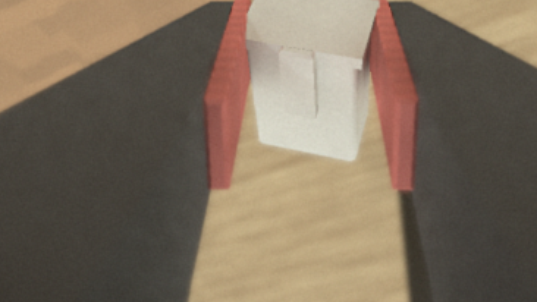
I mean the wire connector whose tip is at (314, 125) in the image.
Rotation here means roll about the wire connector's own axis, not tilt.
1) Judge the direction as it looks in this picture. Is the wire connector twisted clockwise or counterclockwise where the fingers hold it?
Clockwise
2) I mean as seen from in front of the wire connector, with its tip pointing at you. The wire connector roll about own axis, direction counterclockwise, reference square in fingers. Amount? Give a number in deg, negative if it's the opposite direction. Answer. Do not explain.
15
